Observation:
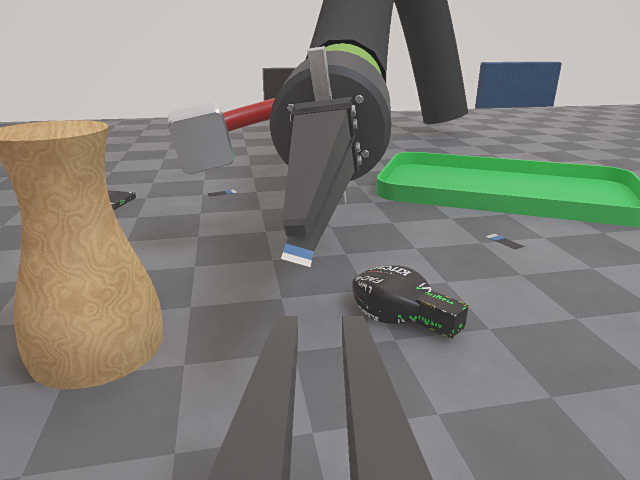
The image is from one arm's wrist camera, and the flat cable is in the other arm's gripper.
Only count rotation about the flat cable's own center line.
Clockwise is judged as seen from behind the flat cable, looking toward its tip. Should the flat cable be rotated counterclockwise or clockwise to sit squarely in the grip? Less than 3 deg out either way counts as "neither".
clockwise
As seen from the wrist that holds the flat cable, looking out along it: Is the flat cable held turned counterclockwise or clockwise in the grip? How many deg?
counterclockwise, 24 deg
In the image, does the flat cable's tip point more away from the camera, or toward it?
toward
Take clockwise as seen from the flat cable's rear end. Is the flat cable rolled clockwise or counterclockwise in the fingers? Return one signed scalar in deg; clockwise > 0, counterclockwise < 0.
-24
